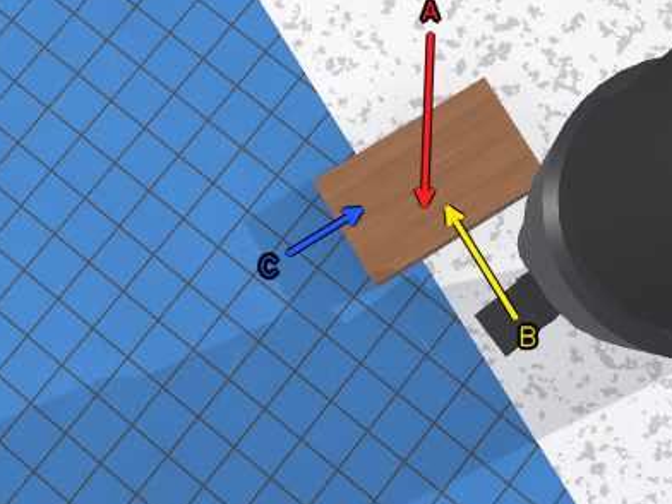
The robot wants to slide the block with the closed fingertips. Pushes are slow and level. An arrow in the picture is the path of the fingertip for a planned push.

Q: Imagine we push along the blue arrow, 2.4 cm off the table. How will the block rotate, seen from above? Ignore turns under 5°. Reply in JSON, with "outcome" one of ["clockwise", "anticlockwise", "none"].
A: {"outcome": "none"}
